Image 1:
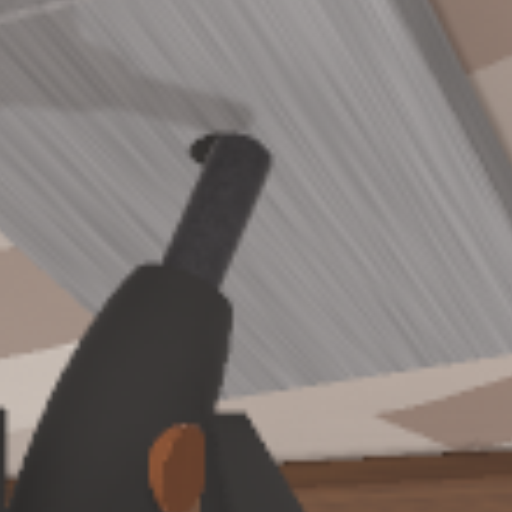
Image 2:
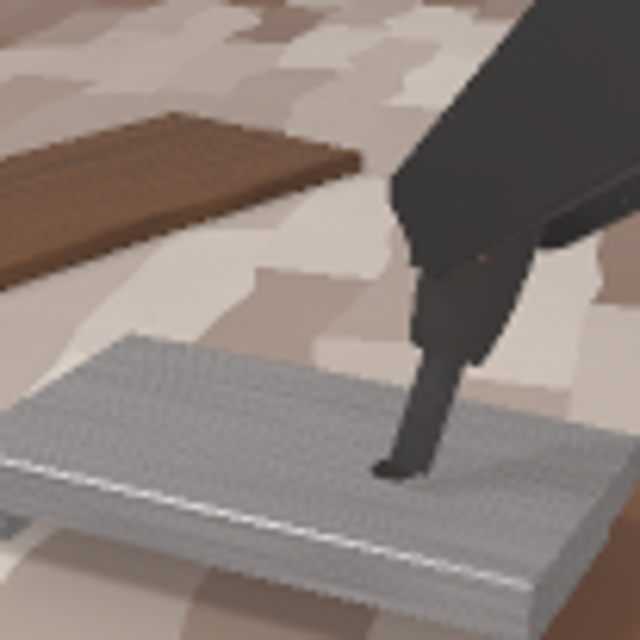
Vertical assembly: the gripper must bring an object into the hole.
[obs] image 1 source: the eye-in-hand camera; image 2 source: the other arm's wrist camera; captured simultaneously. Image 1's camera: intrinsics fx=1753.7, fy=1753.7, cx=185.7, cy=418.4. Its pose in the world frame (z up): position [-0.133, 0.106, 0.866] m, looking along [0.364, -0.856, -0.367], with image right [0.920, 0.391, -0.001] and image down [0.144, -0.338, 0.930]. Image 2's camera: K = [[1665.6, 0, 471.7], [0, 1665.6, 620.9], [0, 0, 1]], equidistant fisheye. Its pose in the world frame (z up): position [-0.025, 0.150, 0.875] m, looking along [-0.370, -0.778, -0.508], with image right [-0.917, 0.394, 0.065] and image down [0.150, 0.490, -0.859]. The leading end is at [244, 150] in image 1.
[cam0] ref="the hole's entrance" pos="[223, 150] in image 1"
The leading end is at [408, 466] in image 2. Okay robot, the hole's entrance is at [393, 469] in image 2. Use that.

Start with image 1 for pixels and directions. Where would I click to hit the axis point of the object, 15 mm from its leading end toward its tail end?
[168, 325]
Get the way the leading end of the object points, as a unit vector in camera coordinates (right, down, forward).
[0.36, -0.86, 0.35]
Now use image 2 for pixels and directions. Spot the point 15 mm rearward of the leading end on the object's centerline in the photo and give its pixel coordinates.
[453, 330]
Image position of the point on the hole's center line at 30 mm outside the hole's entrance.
[407, 199]
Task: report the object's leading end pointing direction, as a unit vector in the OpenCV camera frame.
[-0.31, 0.92, 0.24]
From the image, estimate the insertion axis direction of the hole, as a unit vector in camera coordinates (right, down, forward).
[-0.06, 0.86, 0.51]
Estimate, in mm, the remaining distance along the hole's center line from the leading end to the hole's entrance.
2.1 mm
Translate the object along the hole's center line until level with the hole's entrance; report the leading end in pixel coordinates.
[407, 485]
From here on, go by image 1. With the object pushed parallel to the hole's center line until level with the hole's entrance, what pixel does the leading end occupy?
[244, 125]
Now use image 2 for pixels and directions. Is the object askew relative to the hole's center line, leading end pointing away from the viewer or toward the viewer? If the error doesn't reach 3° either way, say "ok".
toward
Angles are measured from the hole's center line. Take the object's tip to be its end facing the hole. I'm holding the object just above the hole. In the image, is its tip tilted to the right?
No
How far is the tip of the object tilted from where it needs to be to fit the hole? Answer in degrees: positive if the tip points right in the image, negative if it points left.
-15°
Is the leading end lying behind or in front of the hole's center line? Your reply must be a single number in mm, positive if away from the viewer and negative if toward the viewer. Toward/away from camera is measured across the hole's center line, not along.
-3.6
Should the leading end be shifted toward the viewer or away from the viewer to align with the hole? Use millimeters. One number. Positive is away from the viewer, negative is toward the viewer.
3.6
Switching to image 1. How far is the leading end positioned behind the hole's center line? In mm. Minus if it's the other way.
-3.6
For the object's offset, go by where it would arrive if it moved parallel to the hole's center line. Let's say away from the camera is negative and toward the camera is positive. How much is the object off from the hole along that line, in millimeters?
+3.6 mm
